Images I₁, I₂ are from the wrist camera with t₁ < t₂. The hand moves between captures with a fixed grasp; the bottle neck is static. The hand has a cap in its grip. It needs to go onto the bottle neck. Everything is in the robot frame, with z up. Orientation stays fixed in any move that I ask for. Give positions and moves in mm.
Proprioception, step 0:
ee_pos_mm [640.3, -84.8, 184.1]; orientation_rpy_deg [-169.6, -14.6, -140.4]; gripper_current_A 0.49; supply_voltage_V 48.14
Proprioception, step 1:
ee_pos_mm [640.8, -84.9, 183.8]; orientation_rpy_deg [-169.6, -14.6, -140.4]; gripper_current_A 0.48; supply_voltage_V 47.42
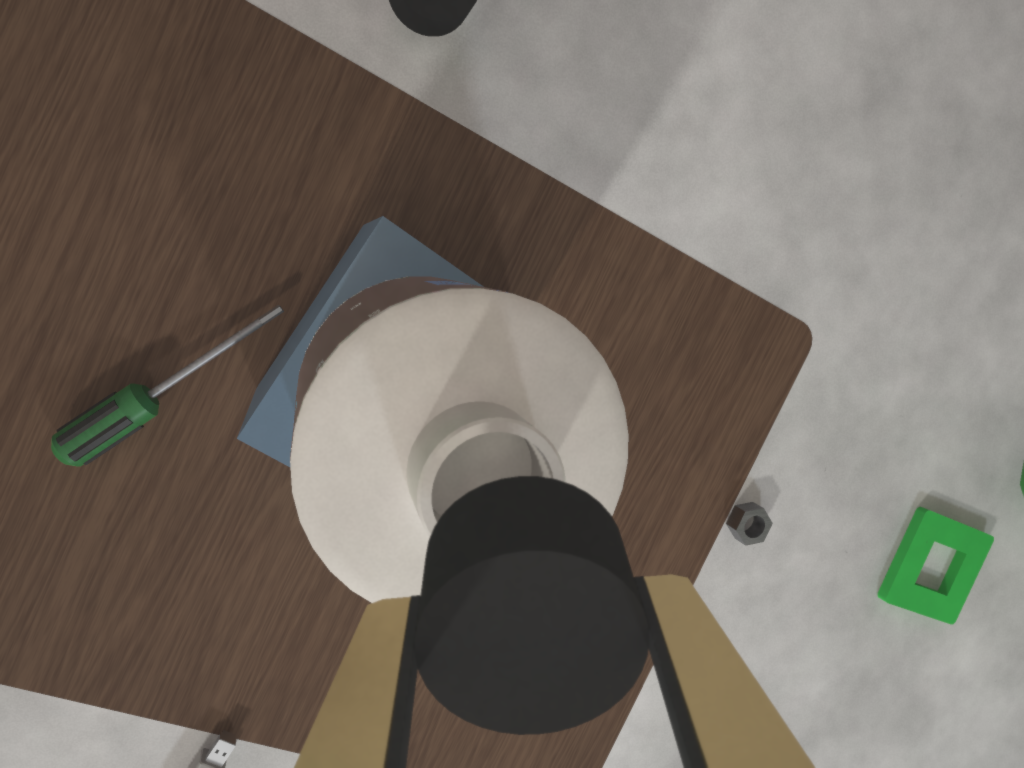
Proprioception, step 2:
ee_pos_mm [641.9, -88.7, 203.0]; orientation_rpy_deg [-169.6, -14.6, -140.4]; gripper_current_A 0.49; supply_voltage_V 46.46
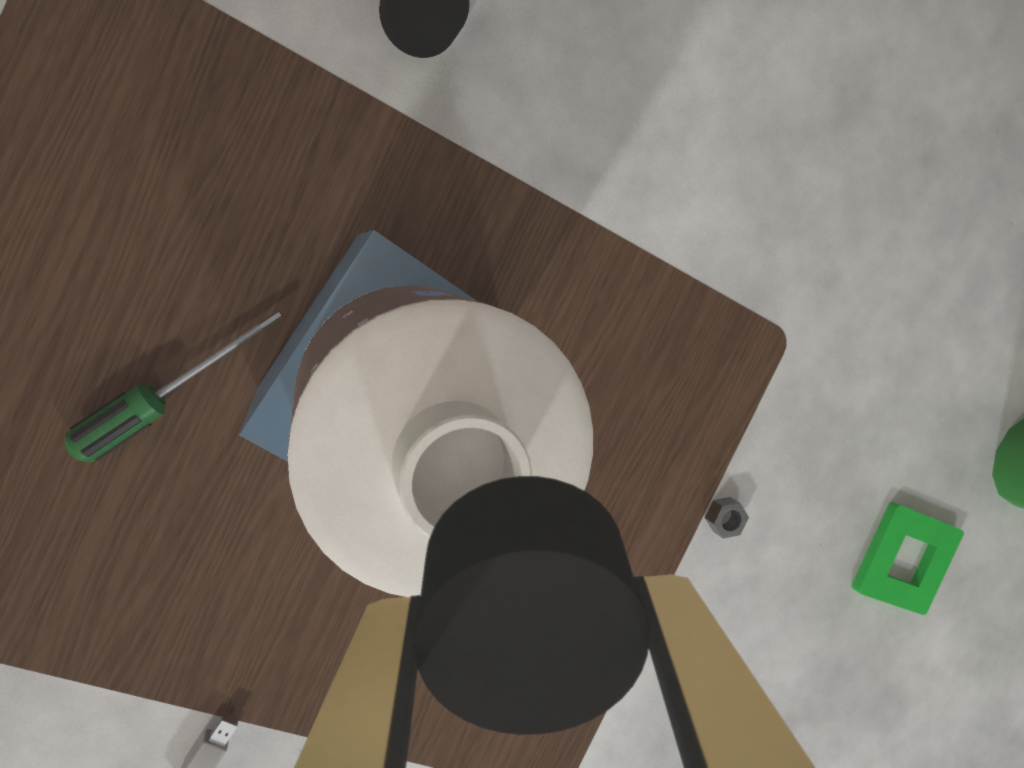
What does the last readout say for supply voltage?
46.46 V
